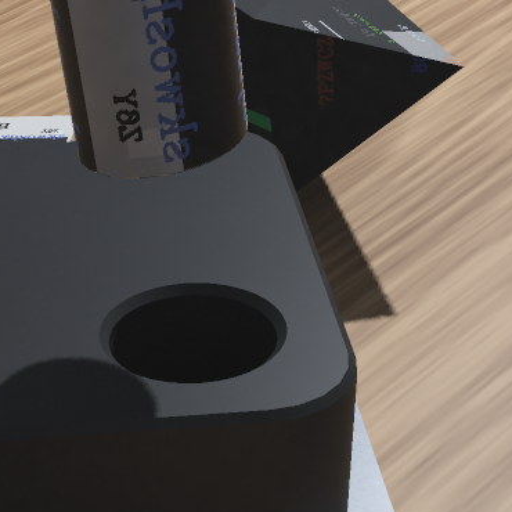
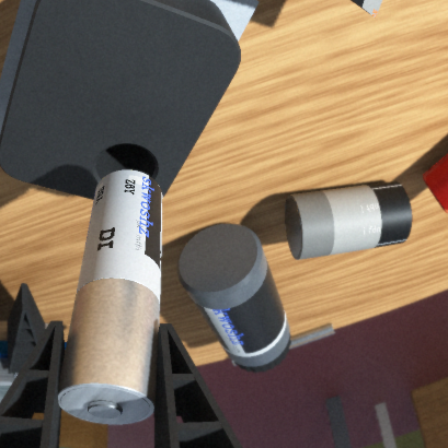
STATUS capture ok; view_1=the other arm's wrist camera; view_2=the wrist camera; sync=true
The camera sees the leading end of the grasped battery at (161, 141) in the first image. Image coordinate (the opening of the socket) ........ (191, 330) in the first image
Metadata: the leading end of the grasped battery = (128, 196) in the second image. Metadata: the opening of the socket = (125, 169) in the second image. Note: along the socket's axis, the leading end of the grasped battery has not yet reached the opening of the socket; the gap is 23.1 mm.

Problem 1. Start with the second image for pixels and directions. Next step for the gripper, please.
Tilt the grasped battery's back end 5° right and 4° away from the camera, pivoting on its leading end. Shift the grasped battery 0.8 mm left and 8.6 mm away from the camera. Then guide it straight in.
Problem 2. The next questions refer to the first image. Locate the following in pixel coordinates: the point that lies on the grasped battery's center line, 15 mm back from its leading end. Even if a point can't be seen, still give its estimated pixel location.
(145, 26)
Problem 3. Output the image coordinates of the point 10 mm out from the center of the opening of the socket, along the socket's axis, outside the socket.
(190, 263)
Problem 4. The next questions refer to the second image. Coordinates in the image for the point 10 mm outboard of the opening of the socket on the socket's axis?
(126, 188)
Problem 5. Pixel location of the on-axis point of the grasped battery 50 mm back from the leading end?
(114, 331)
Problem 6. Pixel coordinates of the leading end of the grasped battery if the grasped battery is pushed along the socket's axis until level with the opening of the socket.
(127, 150)
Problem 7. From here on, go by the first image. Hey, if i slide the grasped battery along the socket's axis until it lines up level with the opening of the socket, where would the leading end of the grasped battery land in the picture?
(166, 298)
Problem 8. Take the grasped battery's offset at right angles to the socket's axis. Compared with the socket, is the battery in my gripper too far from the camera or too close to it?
It's too far from the camera.
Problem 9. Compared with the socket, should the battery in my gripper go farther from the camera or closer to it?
It should go closer to the camera.
